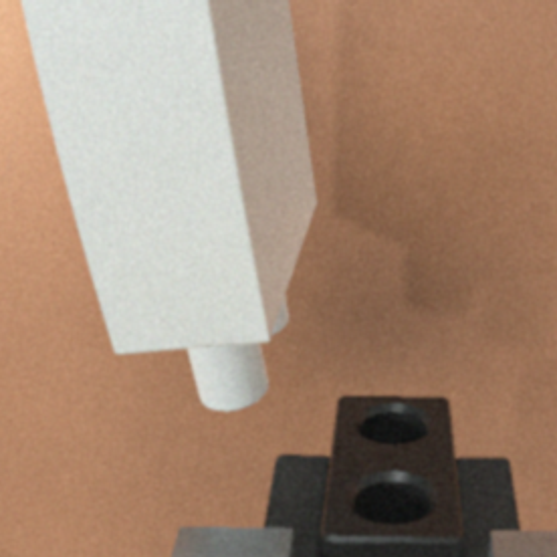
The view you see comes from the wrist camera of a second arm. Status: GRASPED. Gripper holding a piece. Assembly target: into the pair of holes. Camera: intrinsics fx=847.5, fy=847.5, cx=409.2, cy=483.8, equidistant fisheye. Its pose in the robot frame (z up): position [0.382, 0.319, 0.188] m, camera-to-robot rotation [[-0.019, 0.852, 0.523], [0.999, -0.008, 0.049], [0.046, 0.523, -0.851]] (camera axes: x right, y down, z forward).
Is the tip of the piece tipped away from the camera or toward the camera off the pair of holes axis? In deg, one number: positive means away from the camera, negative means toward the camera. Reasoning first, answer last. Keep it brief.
If it were straight, the piece would be seen about 64° from end-on
It's seen about 60° from end-on
Its tail end leans 64 - 60 = 4° toward the camera, so its tip points away from the camera
Final answer: 4

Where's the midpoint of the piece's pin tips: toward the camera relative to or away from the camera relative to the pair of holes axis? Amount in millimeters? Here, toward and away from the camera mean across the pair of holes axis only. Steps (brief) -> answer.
Tip at [247, 358], pair of holes at [392, 457]
Gap along the axis ≈ 7.6 mm
Pushed straight in, it lands at [251, 407]
Its miss has a component of 56.2 px away from the camera
Scale that way ≈ 3.94 px/mm
Offset = 56.2 / 3.94 = 14.3 mm
Final answer: 14.3 mm away

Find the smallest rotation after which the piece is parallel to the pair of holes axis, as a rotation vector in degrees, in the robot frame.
[0, -5, -6]

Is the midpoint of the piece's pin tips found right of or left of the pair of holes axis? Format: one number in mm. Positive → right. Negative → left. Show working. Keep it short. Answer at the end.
Tip at [247, 358], pair of holes at [392, 457]
Gap along the axis ≈ 7.6 mm
Pushed straight in, it lands at [251, 407]
Its miss has a component of 138.7 px left
Scale that way ≈ 7.6 px/mm
Offset = 138.7 / 7.6 = 18.2 mm
Final answer: -18.2

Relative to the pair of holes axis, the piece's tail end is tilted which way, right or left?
left

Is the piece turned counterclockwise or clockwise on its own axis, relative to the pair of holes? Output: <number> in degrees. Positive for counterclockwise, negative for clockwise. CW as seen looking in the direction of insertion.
-3

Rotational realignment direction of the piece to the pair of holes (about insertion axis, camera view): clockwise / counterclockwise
counterclockwise

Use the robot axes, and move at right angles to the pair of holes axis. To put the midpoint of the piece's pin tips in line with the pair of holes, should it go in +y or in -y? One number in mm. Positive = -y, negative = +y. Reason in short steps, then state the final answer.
Move right ≈ 18.2 mm, along [0.00, 1.00, -0.07]
Move away from the camera ≈ -14.3 mm, along [-0.06, -0.07, -1.00]
y: 18.2 × 1.0 + -14.3 × -0.07 = 19.2 mm
Final answer: -19.2

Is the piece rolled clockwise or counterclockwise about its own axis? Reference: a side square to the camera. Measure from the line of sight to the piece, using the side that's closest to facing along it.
clockwise

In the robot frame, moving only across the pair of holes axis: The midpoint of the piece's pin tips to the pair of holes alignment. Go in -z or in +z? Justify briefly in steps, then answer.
Move right ≈ 18.2 mm, along [0.00, 1.00, -0.07]
Move away from the camera ≈ -14.3 mm, along [-0.06, -0.07, -1.00]
z: 18.2 × -0.07 + -14.3 × -1.0 = 13.0 mm
Final answer: +z

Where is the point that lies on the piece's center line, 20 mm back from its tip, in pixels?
[218, 221]

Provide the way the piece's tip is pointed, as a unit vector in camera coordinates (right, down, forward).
[0.08, 0.76, 0.65]
